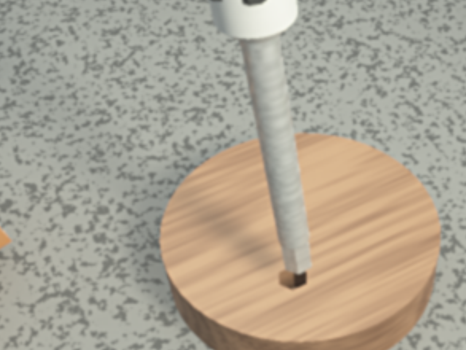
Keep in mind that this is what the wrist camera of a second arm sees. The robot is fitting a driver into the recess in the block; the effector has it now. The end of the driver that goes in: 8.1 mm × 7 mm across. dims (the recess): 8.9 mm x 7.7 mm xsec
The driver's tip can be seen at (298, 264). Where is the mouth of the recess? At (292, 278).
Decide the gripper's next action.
Swing the driver's tail end 5 deg to the right and 3 deg nearer to the camera, pivoting on its leading end. Turn it 2 deg clockwise, as seen from its tail end. Shift the driver 1.7 mm to the left and 3.7 mm further from the camera. Then guide it straight in.
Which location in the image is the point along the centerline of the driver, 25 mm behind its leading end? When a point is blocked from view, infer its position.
(286, 194)
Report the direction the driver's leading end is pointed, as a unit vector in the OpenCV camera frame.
[0.05, 0.62, 0.78]
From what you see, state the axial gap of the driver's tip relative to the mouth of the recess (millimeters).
10.3 mm
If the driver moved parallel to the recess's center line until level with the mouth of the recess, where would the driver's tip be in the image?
(299, 288)
